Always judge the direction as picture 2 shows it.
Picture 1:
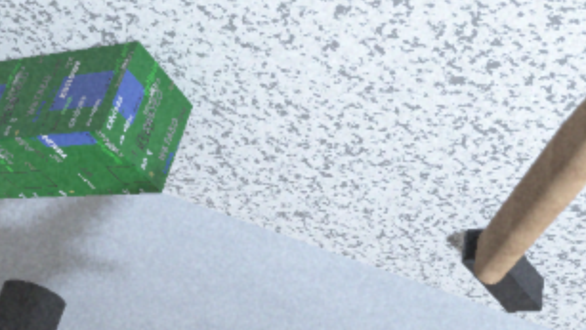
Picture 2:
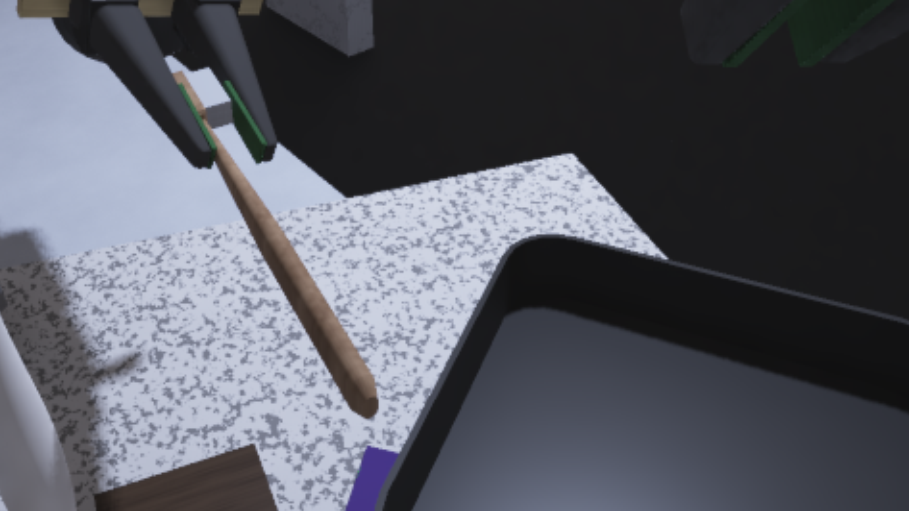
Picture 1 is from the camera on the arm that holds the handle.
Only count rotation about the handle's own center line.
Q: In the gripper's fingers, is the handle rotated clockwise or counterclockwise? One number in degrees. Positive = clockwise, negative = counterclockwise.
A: -16

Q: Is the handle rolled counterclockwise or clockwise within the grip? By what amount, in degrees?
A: 16° counterclockwise
